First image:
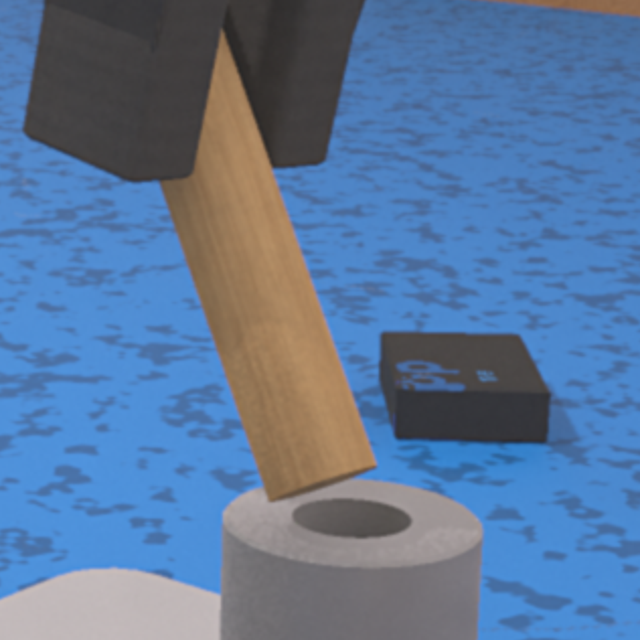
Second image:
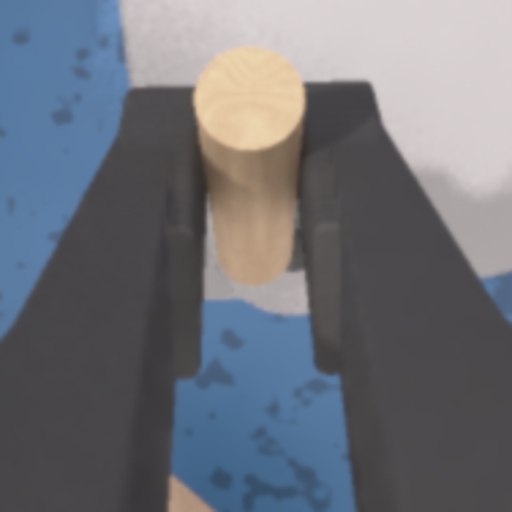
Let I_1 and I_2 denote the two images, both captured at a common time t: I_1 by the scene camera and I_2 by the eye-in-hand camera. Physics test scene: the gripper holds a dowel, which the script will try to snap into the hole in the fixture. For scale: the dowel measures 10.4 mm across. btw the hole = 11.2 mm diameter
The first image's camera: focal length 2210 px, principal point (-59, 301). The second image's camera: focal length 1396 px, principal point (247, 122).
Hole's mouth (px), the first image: (351, 517)
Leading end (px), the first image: (323, 484)
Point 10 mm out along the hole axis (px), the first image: (355, 415)
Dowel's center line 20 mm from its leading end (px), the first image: (252, 281)
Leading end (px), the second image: (253, 248)
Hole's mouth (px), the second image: (292, 233)
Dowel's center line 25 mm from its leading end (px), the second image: (252, 200)
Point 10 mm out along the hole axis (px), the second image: (290, 255)
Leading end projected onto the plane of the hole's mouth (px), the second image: (255, 238)
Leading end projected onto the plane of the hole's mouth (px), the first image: (321, 532)
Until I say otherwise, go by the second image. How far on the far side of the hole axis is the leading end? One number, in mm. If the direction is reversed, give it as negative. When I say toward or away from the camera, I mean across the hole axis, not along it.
1.4
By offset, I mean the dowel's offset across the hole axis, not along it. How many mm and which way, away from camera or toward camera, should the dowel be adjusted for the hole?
1.4 mm toward the camera.
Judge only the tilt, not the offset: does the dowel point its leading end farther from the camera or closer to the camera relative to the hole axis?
Farther
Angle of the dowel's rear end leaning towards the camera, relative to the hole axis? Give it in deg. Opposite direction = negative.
31
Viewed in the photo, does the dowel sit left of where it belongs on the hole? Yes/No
Yes
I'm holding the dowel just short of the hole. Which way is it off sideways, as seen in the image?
Left.
